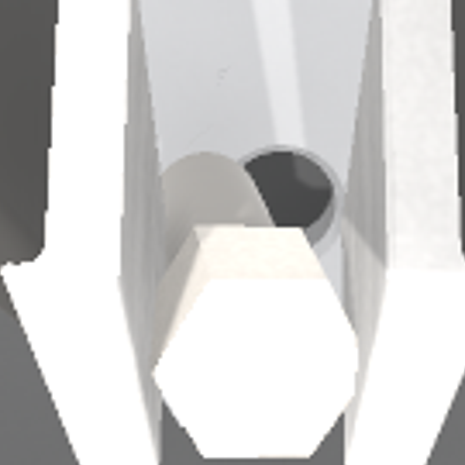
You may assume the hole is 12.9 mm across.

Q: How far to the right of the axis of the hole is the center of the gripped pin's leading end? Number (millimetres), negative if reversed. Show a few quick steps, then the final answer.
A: Tip at [205, 208], hole at [280, 210]
Gap along the axis ≈ 7.9 mm
Pushed straight in, it lands at [207, 176]
Its miss has a component of 74.1 px to the left
Scale that way ≈ 8.68 px/mm
Offset = 74.1 / 8.68 = 8.5 mm
So: -8.5

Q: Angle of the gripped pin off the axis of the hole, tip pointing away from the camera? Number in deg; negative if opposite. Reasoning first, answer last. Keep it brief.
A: If it were straight, the gripped pin would be seen about 26° from end-on
It's seen about 19° from end-on
Its back end leans 26 - 19 = 7° nearer to the camera, so its tip points further from the camera
So: 7

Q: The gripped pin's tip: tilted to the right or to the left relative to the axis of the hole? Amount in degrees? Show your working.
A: Tip at [205, 208]
30 mm back along its center line: [244, 319]
If it were straight, that would be at [194, 360]
The difference has a component of 50.6 px to the right
At about 11.2 px/mm, that's 50.6 / 11.2 = 4.5 mm
Its back end leans asin(4.5 / 30) = 9° that way, so its tip points to the left
So: 9° left

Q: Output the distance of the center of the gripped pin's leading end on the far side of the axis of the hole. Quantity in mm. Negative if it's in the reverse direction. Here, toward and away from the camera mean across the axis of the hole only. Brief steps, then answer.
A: Tip at [205, 208], hole at [280, 210]
Gap along the axis ≈ 7.9 mm
Pushed straight in, it lands at [207, 176]
Its miss has a component of 31.4 px nearer to the camera
Scale that way ≈ 8.33 px/mm
Offset = 31.4 / 8.33 = 3.8 mm
So: -3.8
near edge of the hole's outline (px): [283, 155]
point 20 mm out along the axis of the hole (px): [283, 298]
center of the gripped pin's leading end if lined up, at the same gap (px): [281, 242]
